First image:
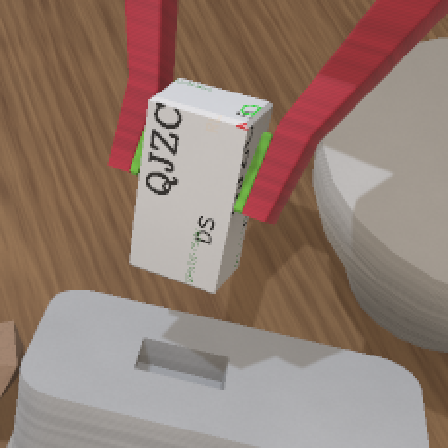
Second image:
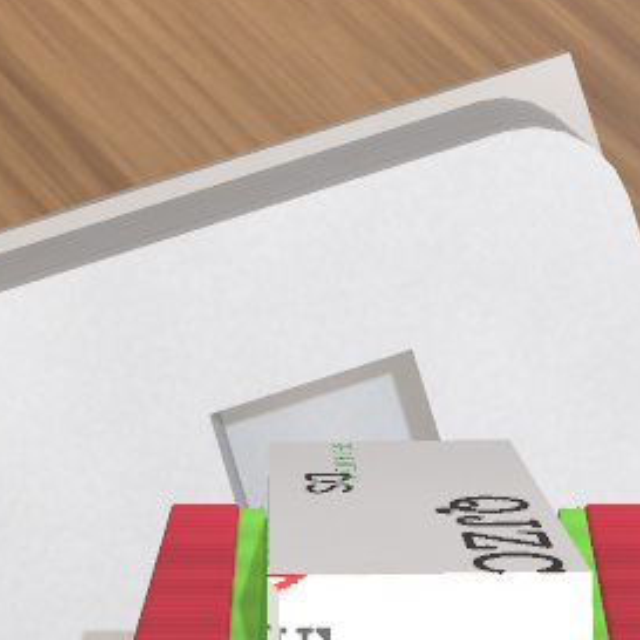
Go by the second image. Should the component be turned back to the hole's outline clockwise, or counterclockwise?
counterclockwise

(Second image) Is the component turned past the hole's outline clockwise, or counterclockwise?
clockwise

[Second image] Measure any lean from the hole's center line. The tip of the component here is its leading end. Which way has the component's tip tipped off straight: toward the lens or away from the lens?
Away from the lens, by 4°.

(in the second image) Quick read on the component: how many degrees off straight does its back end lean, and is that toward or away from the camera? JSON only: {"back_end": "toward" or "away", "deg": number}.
{"back_end": "toward", "deg": 4}

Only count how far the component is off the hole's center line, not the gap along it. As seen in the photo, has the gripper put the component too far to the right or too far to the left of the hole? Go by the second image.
It has put it too far to the right.

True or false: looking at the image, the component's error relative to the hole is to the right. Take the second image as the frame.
True

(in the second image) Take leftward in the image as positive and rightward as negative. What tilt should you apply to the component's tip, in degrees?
-3°

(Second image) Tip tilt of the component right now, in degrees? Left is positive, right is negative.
+3°

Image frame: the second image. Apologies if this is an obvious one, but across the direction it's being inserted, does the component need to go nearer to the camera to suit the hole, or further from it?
further
